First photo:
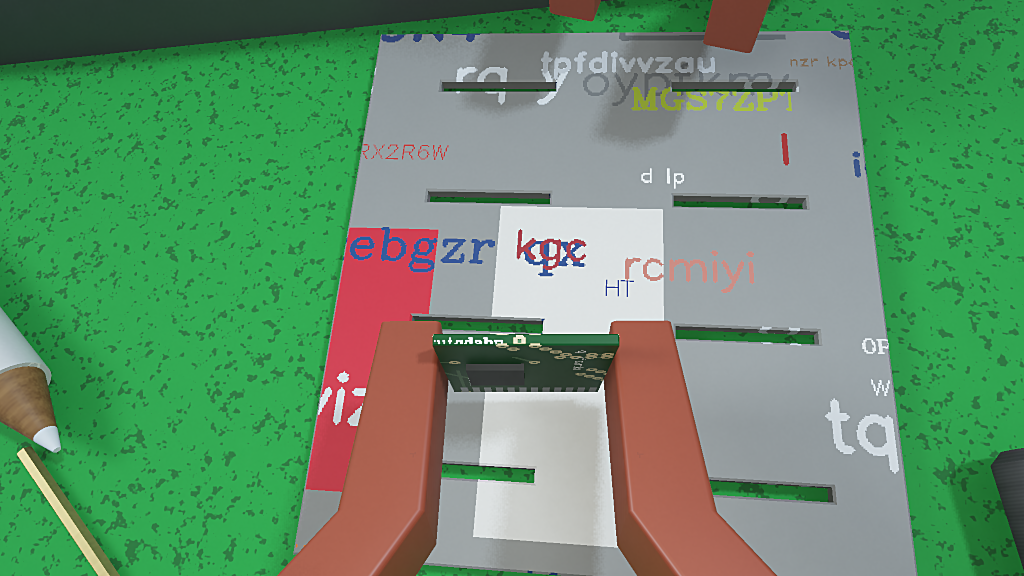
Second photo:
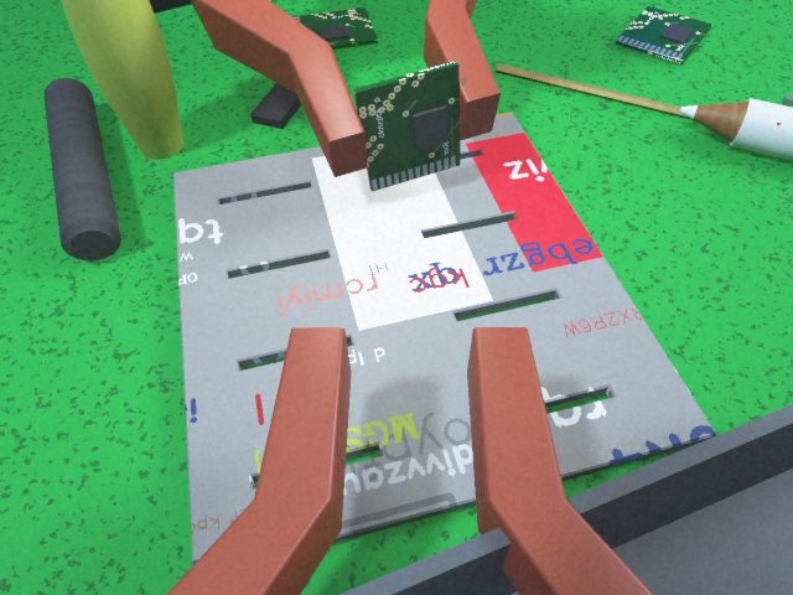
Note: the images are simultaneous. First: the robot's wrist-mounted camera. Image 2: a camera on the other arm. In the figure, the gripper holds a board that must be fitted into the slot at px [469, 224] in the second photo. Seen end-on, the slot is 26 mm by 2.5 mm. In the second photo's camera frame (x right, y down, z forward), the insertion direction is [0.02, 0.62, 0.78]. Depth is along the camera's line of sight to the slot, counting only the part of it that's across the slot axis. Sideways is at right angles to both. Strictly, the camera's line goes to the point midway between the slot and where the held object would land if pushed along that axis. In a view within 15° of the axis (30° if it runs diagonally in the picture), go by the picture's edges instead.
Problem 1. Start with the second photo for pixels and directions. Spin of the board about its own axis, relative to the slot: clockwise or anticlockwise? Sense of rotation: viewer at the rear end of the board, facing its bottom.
Anticlockwise
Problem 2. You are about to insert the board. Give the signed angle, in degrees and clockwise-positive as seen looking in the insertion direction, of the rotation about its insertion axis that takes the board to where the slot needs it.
+4°
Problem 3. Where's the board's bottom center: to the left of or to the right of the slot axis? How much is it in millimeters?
Left, 15.0 mm
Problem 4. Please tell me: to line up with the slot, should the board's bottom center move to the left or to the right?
Right
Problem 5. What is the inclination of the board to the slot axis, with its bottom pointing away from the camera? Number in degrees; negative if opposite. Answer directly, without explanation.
1
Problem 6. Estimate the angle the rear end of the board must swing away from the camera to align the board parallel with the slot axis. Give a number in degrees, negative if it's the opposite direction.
1
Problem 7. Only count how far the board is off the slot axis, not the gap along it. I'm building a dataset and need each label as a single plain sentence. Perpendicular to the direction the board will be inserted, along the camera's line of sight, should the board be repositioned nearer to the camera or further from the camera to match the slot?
It should be repositioned nearer to the camera.
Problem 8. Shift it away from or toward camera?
Toward
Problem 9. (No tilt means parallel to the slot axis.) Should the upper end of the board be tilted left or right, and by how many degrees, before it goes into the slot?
Right, 4 degrees
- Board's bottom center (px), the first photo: (525, 387)
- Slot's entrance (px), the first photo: (476, 323)
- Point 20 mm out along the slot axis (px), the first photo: (459, 287)
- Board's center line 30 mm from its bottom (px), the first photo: (525, 340)
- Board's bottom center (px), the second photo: (415, 177)
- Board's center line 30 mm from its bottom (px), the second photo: (406, 77)
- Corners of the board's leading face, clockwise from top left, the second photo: (370, 188), (458, 162), (460, 165), (371, 192)
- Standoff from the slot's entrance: 7.6 mm
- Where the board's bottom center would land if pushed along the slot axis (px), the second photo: (415, 198)
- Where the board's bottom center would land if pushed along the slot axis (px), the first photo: (528, 396)
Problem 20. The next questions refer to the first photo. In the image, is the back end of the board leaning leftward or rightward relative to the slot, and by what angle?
Rightward, 4°
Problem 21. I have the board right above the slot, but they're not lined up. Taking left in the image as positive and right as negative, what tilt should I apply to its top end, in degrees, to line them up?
4°
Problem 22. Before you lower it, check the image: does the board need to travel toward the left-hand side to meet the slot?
Yes
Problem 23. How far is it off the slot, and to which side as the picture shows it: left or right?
4.0 mm to the right
